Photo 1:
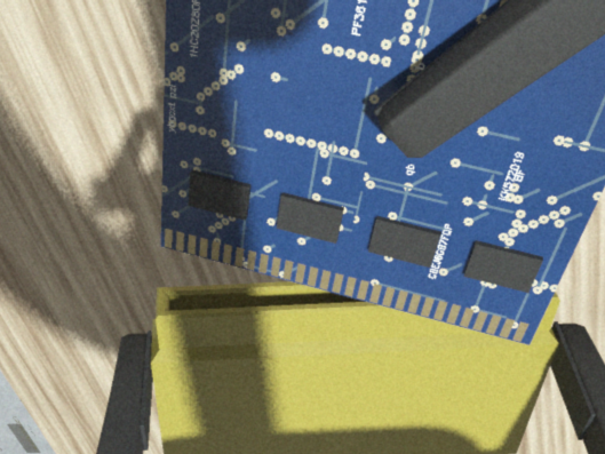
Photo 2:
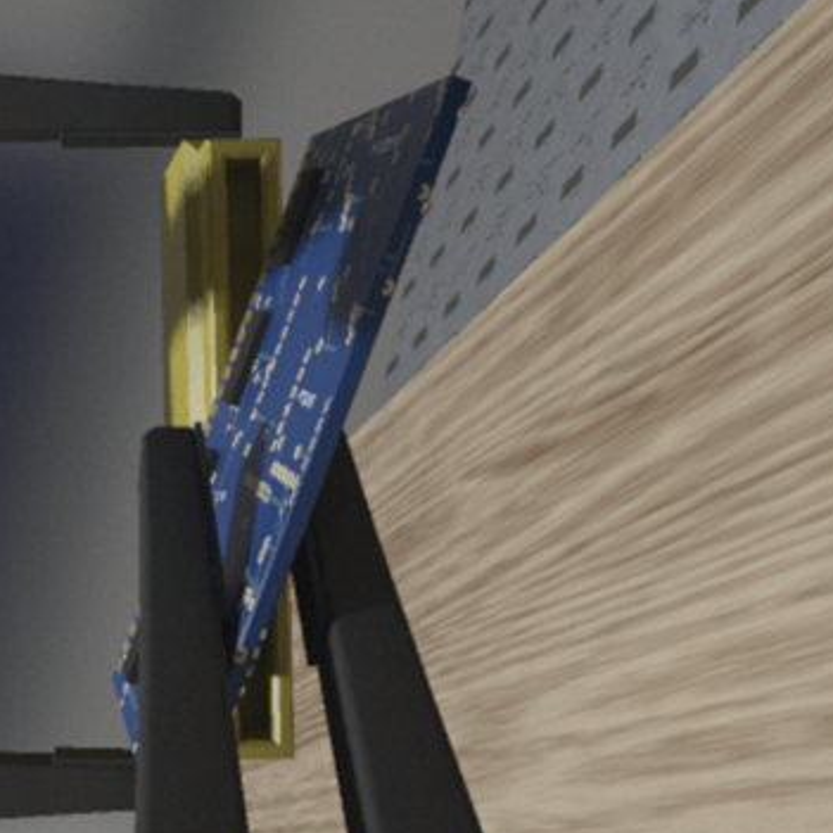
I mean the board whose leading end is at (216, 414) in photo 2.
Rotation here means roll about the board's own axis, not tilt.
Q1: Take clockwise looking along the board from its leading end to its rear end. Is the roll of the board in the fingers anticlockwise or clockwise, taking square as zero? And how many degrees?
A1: anticlockwise, 21°

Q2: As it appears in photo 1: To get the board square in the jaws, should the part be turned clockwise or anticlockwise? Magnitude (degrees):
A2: anticlockwise, 21°
